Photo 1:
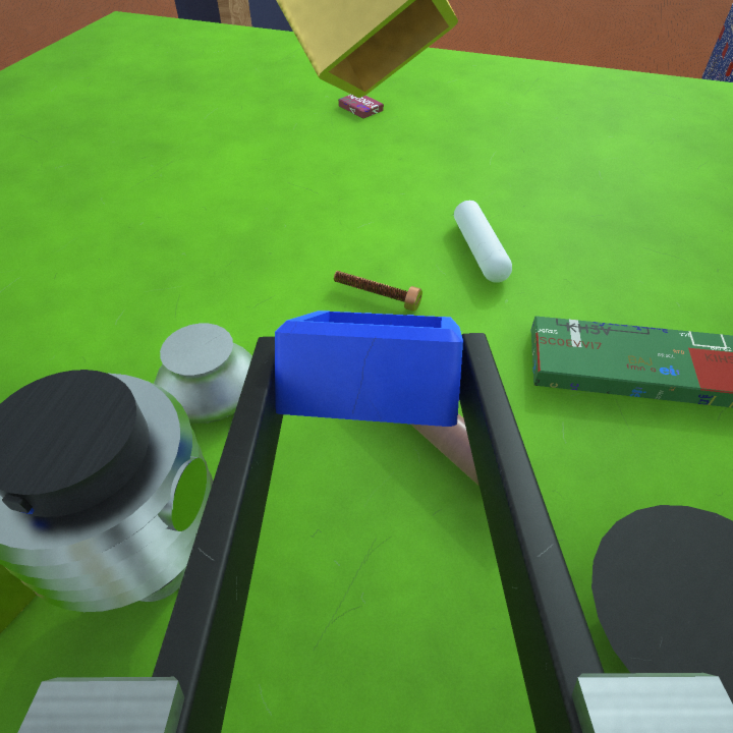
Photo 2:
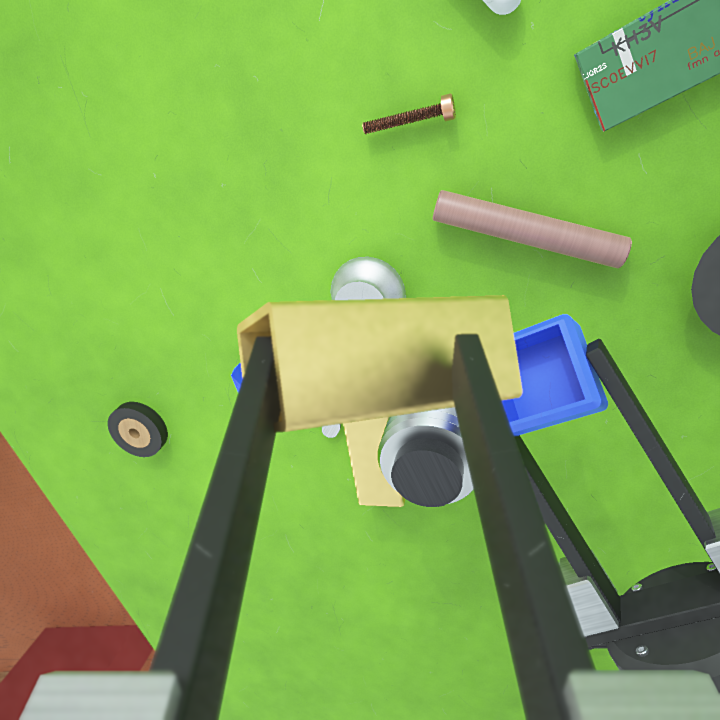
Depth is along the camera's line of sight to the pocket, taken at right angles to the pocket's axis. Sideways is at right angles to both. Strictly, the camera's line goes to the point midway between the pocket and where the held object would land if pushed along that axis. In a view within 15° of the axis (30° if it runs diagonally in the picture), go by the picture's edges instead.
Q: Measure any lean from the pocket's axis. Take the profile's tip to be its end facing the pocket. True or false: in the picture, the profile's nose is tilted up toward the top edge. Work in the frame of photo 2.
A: True

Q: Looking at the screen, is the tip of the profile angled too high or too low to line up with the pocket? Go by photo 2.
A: Too high

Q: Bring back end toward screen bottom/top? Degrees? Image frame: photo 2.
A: Toward screen top, 20.6°

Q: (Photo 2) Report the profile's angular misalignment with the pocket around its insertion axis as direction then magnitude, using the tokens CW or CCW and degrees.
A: CW 12.7

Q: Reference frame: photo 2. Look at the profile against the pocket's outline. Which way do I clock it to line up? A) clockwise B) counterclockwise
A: B

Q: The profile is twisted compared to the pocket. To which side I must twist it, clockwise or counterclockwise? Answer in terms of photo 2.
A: Counterclockwise

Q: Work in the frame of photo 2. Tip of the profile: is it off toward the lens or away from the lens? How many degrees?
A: Toward the lens, 25.1°

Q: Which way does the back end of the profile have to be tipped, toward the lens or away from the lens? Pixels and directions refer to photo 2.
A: Toward the lens

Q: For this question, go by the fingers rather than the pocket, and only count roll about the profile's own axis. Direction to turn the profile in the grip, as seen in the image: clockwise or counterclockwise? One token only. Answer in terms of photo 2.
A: clockwise

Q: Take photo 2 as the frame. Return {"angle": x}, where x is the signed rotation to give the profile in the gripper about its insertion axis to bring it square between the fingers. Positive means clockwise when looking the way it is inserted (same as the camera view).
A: {"angle": 14.5}

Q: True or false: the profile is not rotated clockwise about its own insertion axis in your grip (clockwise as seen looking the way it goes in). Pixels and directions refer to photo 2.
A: True
